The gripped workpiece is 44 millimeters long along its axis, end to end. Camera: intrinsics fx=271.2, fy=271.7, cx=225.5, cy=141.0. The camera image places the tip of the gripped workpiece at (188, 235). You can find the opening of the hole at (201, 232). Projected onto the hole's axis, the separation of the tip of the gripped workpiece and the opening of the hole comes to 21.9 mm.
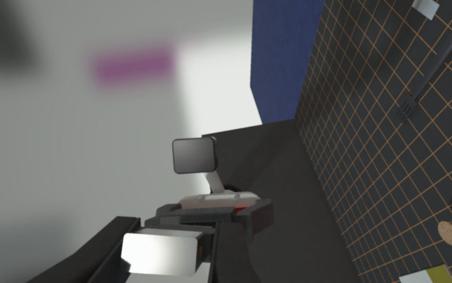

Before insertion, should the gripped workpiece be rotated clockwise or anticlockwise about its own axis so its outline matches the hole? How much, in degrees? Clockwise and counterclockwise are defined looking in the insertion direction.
6° anticlockwise
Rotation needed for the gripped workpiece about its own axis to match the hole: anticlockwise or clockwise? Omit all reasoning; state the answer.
anticlockwise
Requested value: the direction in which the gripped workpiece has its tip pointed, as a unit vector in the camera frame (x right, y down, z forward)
[0.05, 0.22, 0.97]
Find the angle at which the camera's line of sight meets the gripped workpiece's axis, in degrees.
12
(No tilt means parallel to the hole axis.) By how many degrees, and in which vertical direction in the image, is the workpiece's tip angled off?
3° down
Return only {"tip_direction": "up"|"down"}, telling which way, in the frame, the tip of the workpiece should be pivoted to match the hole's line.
{"tip_direction": "up"}
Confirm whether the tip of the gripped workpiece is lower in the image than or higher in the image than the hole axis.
higher
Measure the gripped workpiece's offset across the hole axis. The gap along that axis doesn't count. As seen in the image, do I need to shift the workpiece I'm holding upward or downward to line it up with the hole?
downward
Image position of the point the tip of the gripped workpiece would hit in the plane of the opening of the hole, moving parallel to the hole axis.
(197, 228)
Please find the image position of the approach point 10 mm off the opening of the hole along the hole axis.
(198, 235)
